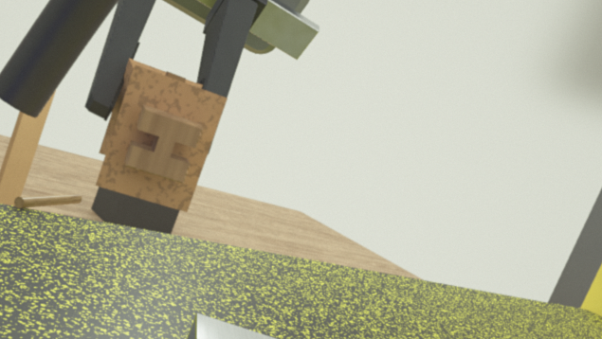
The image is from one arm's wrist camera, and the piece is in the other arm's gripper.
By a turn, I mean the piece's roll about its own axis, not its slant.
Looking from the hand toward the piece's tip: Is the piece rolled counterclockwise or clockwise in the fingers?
Clockwise

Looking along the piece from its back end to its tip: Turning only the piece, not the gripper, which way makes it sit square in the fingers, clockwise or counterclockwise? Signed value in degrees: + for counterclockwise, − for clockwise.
9
